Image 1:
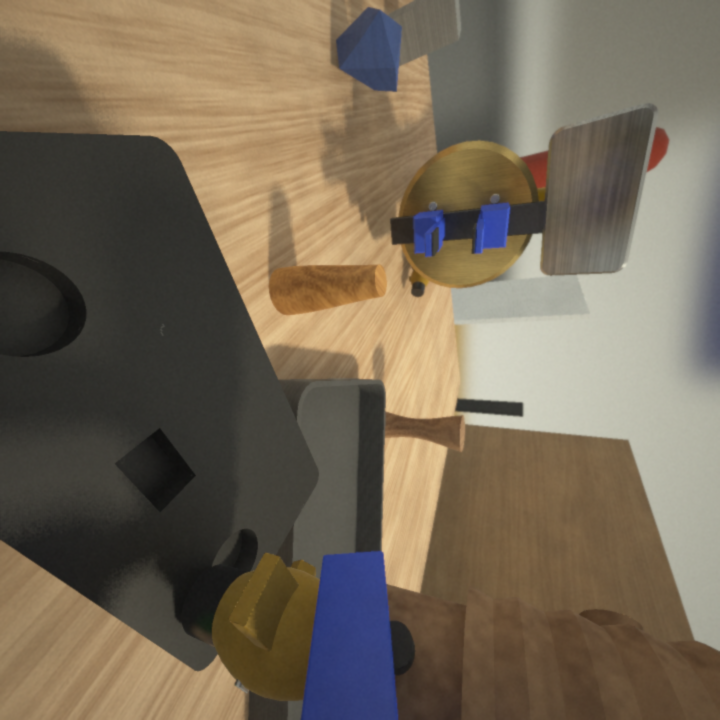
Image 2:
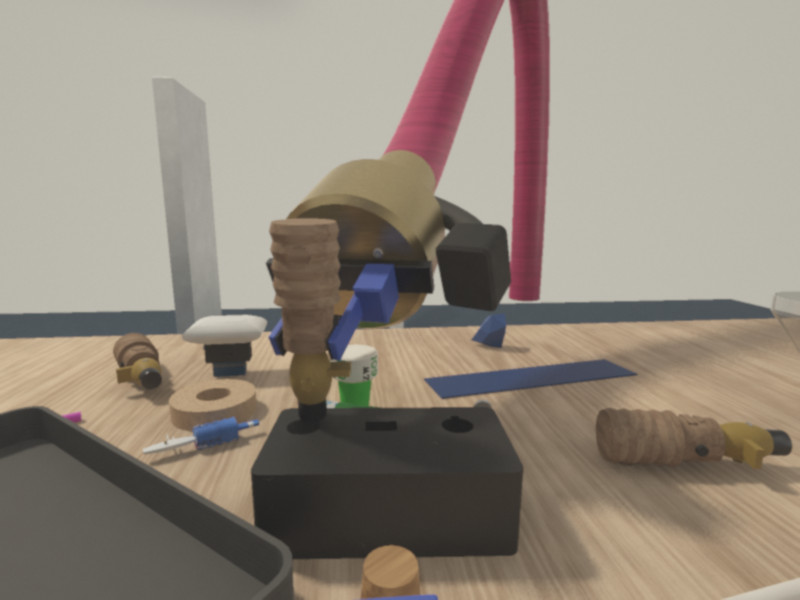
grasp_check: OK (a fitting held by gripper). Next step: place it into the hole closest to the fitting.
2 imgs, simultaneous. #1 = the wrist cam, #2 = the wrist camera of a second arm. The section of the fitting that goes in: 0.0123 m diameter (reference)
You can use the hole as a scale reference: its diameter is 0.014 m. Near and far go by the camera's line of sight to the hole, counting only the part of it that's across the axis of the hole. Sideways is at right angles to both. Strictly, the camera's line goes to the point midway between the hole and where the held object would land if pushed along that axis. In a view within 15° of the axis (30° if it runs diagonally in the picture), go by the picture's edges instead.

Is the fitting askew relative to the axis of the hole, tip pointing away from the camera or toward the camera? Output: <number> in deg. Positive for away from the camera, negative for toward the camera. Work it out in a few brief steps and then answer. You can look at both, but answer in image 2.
If it were straight, the fitting would be seen about 65° from end-on
It's seen about 61° from end-on
Its back end leans 65 - 61 = 4° toward the camera, so its tip points away from the camera
=> +4

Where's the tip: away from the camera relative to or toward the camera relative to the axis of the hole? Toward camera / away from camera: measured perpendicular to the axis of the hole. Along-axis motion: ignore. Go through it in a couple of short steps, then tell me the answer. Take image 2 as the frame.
Image 2: tip at x=312, y=414, hole at x=303, y=426
Image 1: tip at x=207, y=597, hole at x=235, y=561
Let g be the gap along the axis, d the offset away from image 2's camera, and s the offset to the right in image 2
s ≈ 4.0 mm
In image 2 it looks 4.5 mm out along the axis: 0.89 g + 0.45 d - 0.01 s = 4.5
In image 1 it looks 7.5 mm across the axis (down is positive): 1.0 d - 0.06 s = 7.5
Solving: g = 1.2 mm, d = 7.7 mm
=> away

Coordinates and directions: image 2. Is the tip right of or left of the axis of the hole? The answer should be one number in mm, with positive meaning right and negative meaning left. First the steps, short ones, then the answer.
Tip at x=312, y=414, hole at x=303, y=426
Gap along the axis ≈ 1.2 mm
Pushed straight in, it lands at x=312, y=417
Its miss has a component of 9.7 px right
Scale that way ≈ 2.39 px/mm
Offset = 9.7 / 2.39 = 4.1 mm
=> +4.1

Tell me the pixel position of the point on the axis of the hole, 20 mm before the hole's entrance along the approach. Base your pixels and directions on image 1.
x=304, y=590

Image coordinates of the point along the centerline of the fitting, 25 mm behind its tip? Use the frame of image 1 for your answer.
x=308, y=635

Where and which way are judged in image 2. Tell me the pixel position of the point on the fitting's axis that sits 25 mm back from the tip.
x=310, y=361

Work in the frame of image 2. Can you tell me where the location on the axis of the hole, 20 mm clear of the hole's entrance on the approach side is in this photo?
x=301, y=381

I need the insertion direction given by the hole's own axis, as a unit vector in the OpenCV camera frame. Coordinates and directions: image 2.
[-0.01, 0.98, 0.21]

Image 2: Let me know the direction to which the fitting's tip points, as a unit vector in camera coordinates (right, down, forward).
[-0.01, 0.96, 0.27]

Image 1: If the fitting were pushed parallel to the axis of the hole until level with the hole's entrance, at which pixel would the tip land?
x=203, y=595

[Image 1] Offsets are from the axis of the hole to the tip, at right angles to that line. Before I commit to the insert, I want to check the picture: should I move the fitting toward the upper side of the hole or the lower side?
Move it toward the upper side in the picture.

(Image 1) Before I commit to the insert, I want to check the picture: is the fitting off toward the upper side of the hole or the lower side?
It's off toward the lower side in the picture.
